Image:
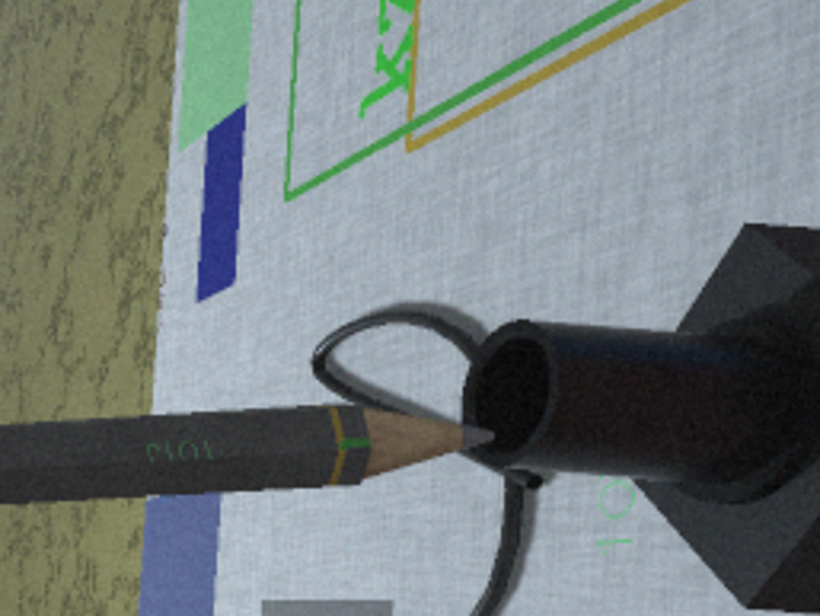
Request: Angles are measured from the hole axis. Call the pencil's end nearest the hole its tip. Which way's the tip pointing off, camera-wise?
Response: Toward the camera.
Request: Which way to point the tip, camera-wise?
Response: Away from the camera.
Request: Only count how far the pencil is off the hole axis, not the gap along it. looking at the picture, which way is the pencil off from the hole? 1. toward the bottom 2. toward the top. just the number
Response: 1
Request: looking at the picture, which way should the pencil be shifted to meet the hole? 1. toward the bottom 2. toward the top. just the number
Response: 2
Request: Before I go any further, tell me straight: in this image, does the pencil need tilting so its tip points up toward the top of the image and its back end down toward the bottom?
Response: No
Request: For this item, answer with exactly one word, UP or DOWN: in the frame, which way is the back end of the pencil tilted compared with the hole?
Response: DOWN
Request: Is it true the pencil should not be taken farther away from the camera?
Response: No
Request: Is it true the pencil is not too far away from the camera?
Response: Yes
